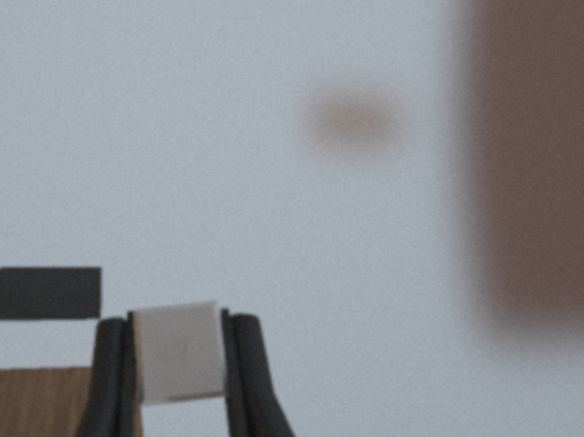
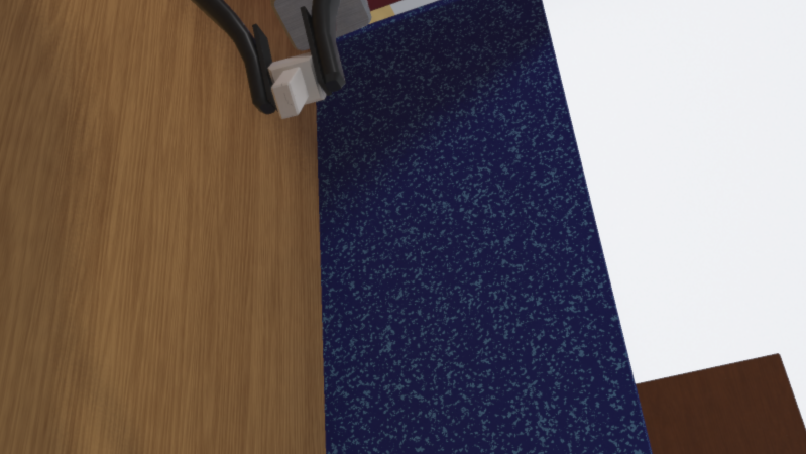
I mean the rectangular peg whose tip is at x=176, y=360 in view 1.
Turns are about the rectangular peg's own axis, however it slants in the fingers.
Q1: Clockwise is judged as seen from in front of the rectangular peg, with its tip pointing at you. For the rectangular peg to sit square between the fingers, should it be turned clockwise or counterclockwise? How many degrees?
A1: Counterclockwise, 4.3°

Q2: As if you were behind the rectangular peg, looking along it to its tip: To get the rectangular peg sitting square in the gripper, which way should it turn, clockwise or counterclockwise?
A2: Clockwise

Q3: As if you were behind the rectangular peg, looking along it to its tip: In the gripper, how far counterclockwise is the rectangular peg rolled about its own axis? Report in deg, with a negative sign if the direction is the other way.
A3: 4.3

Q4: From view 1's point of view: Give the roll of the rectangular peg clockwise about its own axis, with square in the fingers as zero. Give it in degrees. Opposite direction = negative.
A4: -4.3
